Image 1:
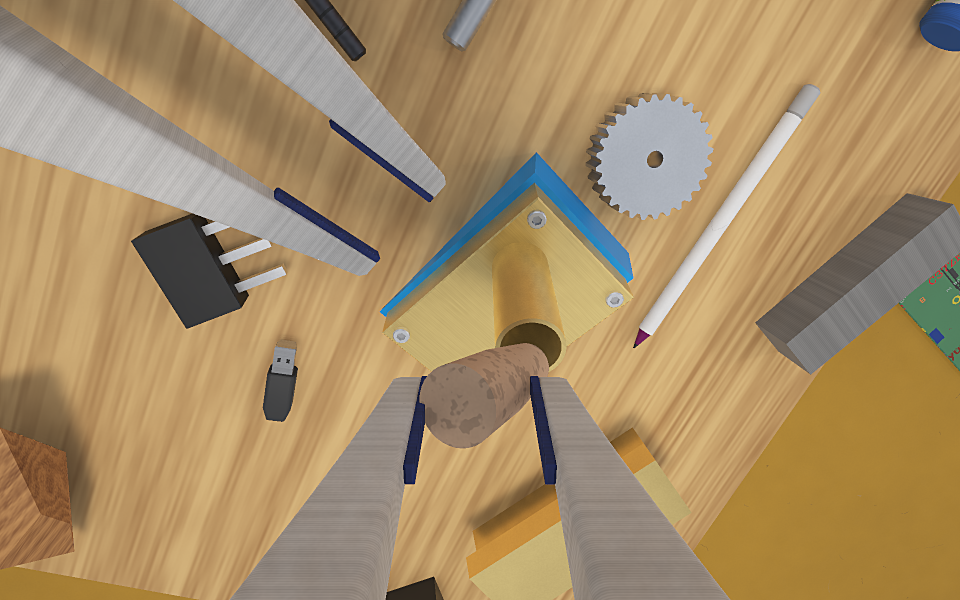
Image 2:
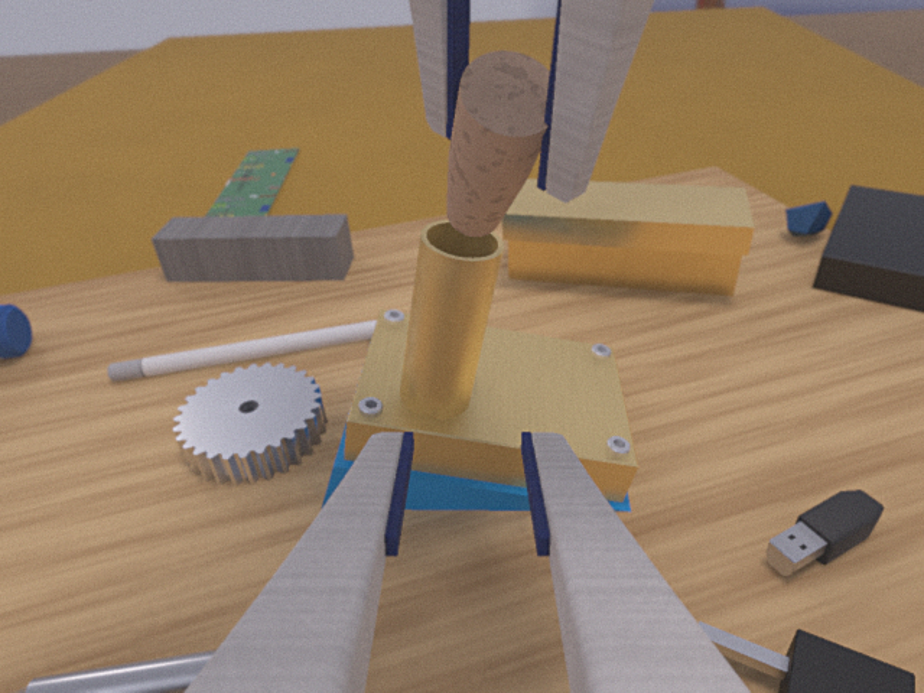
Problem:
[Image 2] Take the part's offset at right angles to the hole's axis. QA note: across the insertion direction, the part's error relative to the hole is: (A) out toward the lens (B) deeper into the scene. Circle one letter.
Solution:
A
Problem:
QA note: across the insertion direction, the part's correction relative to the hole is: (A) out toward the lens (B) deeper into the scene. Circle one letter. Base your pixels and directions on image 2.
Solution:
B
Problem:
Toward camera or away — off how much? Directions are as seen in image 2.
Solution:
1 mm toward the camera.
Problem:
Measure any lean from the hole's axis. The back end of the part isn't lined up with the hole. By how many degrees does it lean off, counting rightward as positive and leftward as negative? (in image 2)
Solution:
+3°
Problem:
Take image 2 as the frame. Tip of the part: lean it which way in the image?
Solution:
Right
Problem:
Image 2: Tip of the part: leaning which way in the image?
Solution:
Left
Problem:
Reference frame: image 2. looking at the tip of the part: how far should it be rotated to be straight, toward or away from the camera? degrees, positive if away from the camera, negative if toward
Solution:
-34°
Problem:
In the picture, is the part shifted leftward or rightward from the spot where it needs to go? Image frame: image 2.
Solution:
It's shifted rightward.
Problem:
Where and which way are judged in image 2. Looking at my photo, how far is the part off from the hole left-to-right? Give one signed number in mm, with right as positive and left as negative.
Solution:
+2 mm
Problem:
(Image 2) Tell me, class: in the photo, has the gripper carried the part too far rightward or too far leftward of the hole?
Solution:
It has carried it too far rightward.
